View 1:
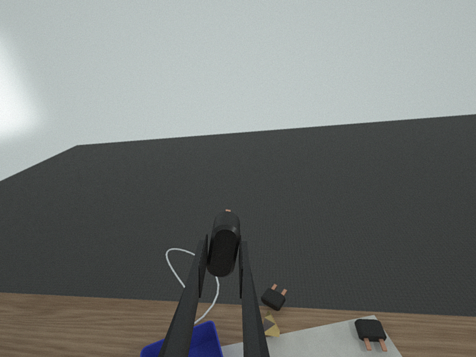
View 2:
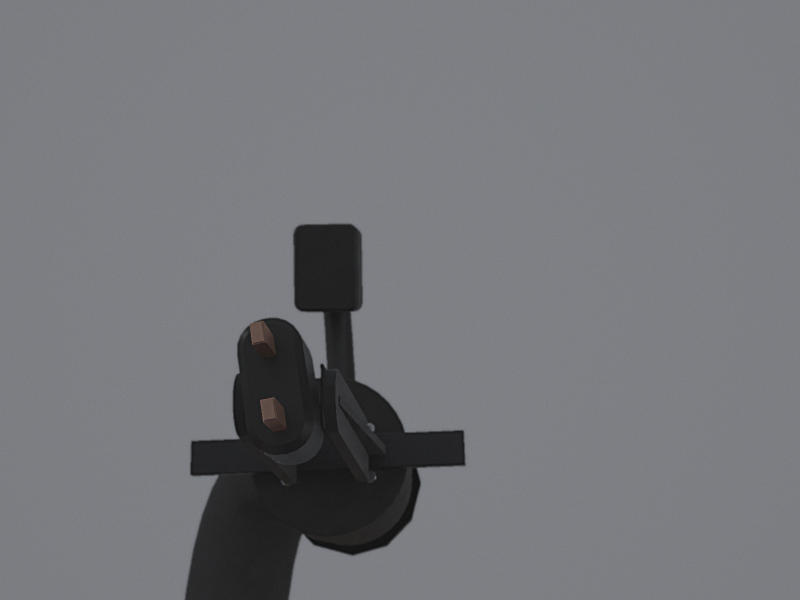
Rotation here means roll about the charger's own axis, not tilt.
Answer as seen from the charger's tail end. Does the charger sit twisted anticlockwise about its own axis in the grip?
no
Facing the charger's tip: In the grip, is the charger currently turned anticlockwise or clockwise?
anticlockwise
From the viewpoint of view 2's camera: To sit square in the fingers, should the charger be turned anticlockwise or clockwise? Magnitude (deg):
clockwise, 8 degrees
